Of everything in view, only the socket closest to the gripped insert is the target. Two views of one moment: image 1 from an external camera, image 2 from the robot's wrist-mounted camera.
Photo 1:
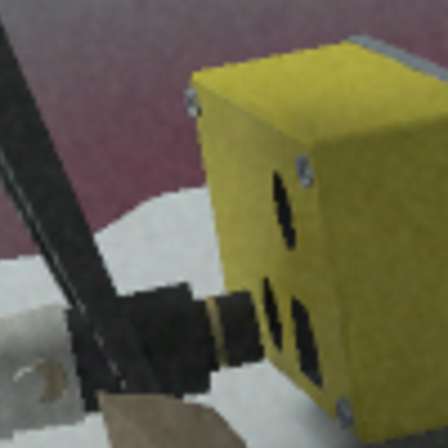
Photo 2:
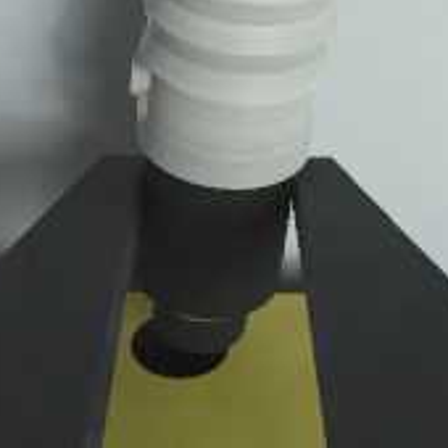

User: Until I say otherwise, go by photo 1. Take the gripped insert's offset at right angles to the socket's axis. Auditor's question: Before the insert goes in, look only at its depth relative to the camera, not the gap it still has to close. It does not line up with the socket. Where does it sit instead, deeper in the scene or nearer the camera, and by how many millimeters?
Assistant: Deeper in the scene, 3.1 mm
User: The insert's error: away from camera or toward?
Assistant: Away from the camera.
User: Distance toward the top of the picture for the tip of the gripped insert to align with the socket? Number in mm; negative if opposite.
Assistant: 1.3
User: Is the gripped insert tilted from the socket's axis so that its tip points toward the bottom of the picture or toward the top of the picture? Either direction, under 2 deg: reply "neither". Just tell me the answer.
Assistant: neither
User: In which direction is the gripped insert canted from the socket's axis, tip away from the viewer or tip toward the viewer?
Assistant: toward
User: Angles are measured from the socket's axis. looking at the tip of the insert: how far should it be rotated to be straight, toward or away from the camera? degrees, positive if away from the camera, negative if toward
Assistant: +6°
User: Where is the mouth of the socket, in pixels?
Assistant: (272, 314)
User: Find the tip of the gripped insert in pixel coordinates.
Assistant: (256, 325)
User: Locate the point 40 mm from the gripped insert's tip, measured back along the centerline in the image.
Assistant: (41, 368)
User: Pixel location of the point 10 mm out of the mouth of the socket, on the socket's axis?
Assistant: (219, 325)
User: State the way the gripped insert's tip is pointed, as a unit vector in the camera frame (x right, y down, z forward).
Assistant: [0.98, -0.20, 0.10]
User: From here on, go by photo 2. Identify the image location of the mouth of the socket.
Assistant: (179, 344)
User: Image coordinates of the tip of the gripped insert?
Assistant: (198, 323)
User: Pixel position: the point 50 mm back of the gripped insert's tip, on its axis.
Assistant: (237, 34)
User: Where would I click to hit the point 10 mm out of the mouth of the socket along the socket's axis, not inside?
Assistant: (179, 296)
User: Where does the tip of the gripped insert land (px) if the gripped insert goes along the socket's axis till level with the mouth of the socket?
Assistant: (198, 335)
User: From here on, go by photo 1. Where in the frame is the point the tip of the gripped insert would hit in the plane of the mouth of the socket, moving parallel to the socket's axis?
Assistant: (270, 322)
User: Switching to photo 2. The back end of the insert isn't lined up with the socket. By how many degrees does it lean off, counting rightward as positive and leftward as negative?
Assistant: +6°
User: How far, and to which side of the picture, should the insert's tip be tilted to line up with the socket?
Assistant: 6° to the right
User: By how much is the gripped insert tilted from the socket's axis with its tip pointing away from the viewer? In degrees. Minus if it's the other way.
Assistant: -1
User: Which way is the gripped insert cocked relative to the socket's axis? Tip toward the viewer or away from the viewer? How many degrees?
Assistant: toward, 1 deg
